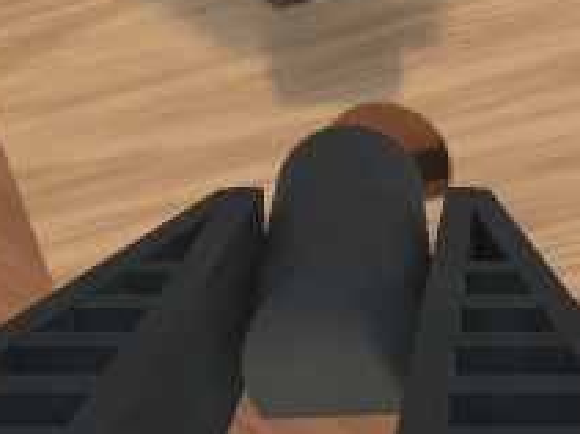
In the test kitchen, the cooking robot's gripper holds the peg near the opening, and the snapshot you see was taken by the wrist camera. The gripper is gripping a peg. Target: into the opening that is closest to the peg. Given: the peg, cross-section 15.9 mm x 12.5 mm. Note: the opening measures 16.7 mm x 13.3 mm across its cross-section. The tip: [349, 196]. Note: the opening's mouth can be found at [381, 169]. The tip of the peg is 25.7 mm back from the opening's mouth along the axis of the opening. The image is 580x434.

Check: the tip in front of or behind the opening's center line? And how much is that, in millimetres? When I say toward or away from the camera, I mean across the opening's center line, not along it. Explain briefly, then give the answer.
Tip at [349, 196], opening at [381, 169]
Gap along the axis ≈ 25.7 mm
Pushed straight in, it lands at [372, 136]
Its miss has a component of 28.7 px toward the viewer
Scale that way ≈ 7.84 px/mm
Offset = 28.7 / 7.84 = 3.7 mm
Answer: 3.7 mm in front

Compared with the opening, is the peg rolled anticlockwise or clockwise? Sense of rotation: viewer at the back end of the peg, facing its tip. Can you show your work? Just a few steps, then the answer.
Across its tip, its midline runs from [275, 198] to [423, 194]
Matched to the opening, that would run from [278, 216] to [420, 177]
So it's rolled about 14° clockwise
Answer: clockwise

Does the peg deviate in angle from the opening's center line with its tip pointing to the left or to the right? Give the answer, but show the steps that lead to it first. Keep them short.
Tip at [349, 196]
30 mm back along its center line: [346, 286]
If it were straight, that would be at [314, 292]
The difference has a component of 28.0 px to the right
At about 11.16 px/mm, that's 28.0 / 11.16 = 2.5 mm
Its back end leans asin(2.5 / 30) = 5° that way, so its tip points to the left
Answer: left

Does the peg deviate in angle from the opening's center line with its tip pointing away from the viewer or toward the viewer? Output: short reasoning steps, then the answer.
If it were straight, the peg would be seen about 18° from end-on
It's seen about 16° from end-on
Its back end leans 18 - 16 = 2° toward the viewer, so its tip points away from the viewer
Answer: away
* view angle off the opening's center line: 17 degrees
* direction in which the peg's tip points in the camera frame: [-0.10, -0.30, 0.95]
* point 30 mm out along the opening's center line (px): [356, 247]
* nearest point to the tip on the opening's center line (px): [360, 234]
